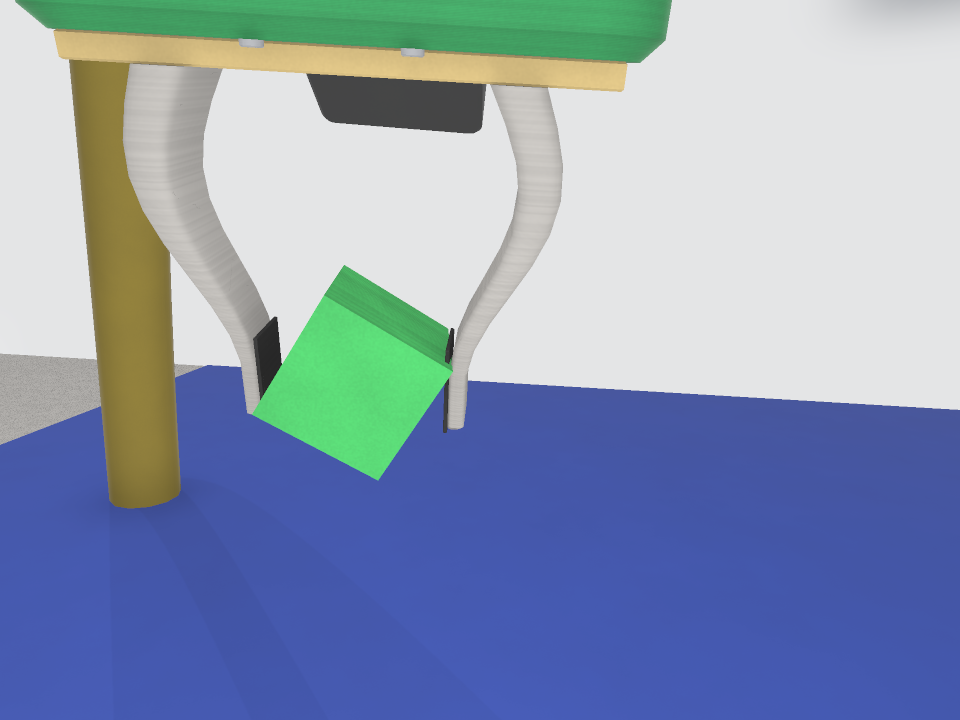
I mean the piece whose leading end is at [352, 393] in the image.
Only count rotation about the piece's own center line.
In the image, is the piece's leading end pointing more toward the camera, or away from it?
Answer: toward
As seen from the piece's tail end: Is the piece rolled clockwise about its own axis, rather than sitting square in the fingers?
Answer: no
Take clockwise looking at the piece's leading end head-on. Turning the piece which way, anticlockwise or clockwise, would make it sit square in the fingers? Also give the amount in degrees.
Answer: anticlockwise, 31°
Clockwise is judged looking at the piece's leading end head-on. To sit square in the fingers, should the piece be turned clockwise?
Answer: no
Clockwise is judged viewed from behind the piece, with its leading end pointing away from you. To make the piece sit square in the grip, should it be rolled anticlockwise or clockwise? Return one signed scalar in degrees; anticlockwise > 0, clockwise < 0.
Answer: -31
